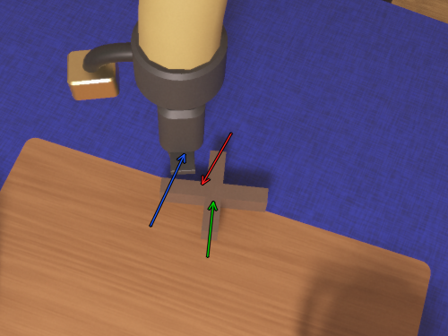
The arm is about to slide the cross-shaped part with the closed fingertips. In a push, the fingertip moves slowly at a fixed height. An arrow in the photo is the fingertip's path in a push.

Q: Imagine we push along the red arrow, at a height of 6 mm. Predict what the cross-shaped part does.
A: It slides, and turns counterclockwise by about 20° (seen from above).
